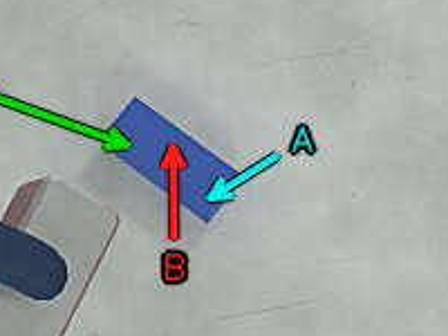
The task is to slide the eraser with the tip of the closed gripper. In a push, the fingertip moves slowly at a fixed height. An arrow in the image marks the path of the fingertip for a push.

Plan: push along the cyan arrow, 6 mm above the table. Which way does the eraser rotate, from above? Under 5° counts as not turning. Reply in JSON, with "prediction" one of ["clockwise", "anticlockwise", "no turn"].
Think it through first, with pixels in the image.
The push goes from (276, 156) to (211, 197).
In the image, it goes mostly left.
The center of mass is at (171, 159).
The push's line passes below the center of mass.
Pushing left, below the center of mass, turns it clockwise.
Answer: {"prediction": "clockwise"}
